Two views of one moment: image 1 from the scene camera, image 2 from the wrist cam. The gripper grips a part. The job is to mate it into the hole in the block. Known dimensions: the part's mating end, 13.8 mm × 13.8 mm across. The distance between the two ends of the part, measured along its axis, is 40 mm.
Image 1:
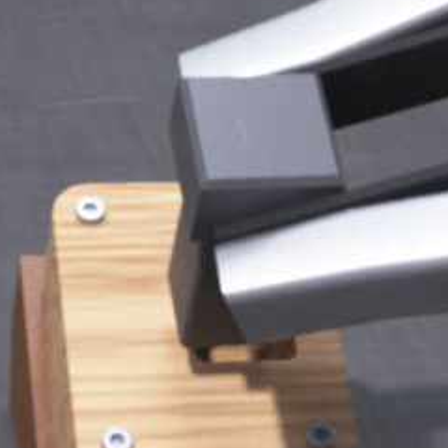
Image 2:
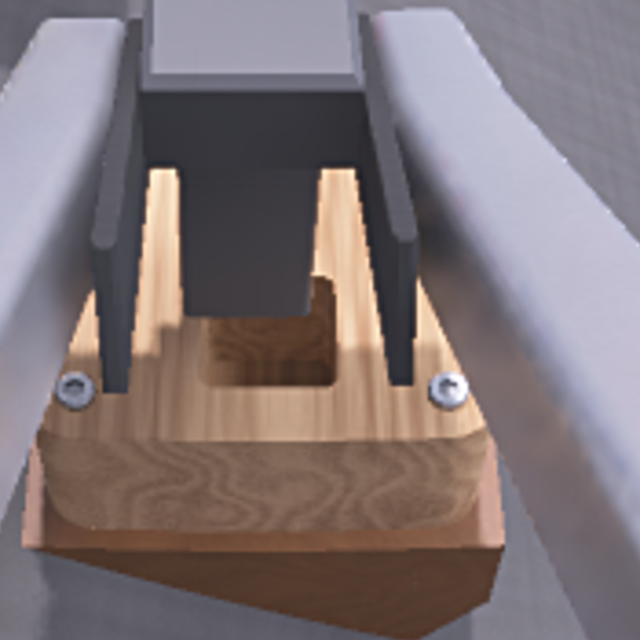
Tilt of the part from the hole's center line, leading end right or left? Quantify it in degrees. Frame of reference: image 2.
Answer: left, 2°
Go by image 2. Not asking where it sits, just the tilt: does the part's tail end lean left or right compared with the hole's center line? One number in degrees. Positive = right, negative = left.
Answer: 2
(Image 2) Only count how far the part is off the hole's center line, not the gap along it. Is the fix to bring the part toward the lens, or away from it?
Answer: Toward the lens, 4.3 mm.
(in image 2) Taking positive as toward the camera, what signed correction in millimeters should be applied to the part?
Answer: +4.3 mm
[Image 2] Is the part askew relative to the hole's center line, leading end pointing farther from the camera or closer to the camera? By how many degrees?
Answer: 0°
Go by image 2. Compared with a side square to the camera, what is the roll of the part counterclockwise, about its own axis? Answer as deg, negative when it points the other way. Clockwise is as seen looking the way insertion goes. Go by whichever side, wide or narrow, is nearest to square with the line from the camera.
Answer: 2
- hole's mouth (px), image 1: [240, 317]
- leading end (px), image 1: [220, 306]
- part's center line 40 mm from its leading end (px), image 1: [262, 125]
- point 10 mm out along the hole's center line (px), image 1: [250, 277]
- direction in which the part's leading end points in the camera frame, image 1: [-0.10, 0.70, 0.71]
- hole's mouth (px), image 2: [268, 330]
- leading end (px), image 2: [244, 265]
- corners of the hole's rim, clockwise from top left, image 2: [201, 275], [334, 275], [339, 387], [198, 388]
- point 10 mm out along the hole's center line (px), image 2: [268, 278]
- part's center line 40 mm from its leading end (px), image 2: [250, 3]
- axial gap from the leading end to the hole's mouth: 6.6 mm
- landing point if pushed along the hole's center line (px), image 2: [245, 299]
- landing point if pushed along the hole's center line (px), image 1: [214, 332]
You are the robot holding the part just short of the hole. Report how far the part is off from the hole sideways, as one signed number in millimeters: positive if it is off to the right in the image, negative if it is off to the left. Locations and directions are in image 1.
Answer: -3.2 mm
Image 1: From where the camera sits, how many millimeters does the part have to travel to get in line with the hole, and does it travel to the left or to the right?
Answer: 3.2 mm, to the right
